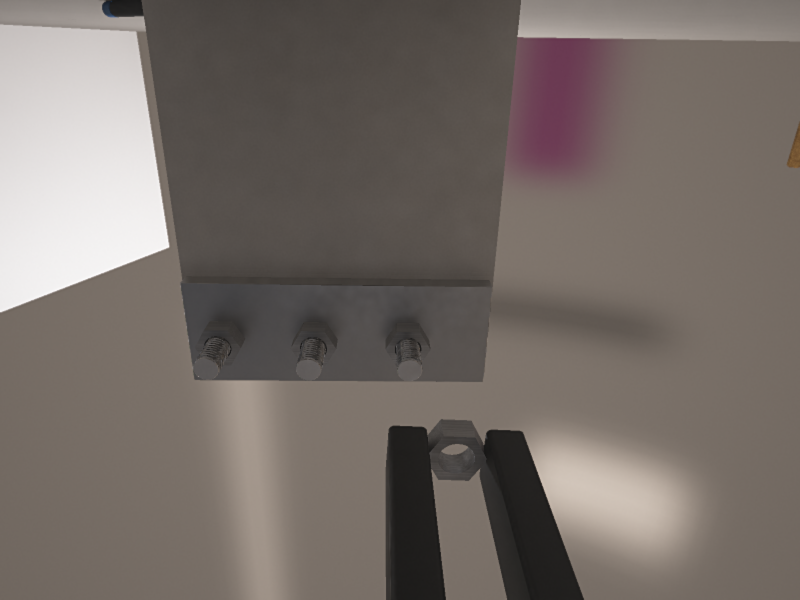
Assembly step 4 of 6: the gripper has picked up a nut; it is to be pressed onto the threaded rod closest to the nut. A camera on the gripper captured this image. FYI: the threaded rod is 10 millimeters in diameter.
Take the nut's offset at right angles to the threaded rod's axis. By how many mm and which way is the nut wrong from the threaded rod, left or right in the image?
12 mm right
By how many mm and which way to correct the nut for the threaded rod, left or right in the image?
12 mm left
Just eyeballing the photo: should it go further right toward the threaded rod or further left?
It should go further left.
